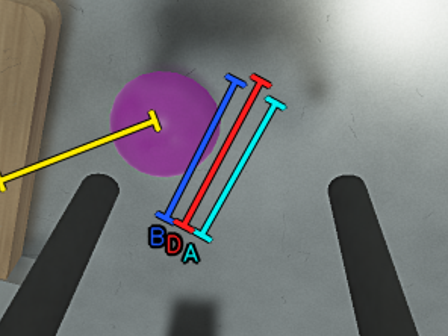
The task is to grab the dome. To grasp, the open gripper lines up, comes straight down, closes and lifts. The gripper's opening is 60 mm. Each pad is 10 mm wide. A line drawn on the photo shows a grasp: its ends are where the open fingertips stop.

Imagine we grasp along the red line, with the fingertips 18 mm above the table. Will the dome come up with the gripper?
No
